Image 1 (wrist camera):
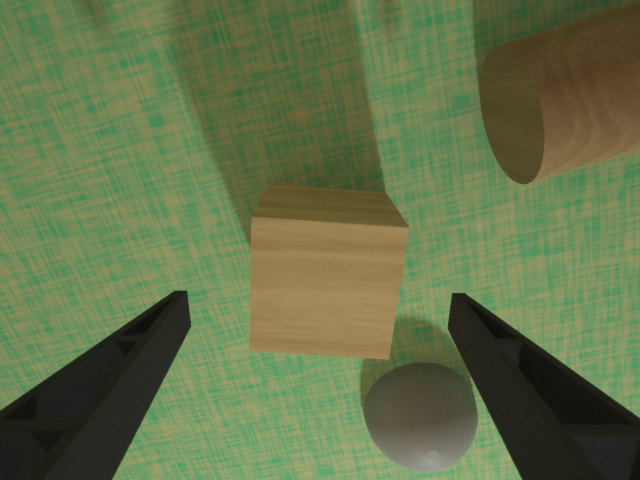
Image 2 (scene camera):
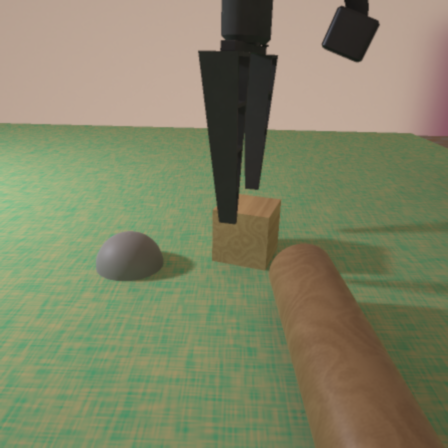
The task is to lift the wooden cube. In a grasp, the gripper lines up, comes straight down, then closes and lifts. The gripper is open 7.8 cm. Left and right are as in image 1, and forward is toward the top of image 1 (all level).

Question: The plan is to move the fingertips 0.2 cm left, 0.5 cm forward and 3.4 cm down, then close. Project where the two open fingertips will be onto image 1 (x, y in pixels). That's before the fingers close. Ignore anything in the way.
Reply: [211, 251] and [419, 253]

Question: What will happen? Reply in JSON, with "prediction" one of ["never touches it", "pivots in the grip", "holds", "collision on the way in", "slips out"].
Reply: {"prediction": "holds"}
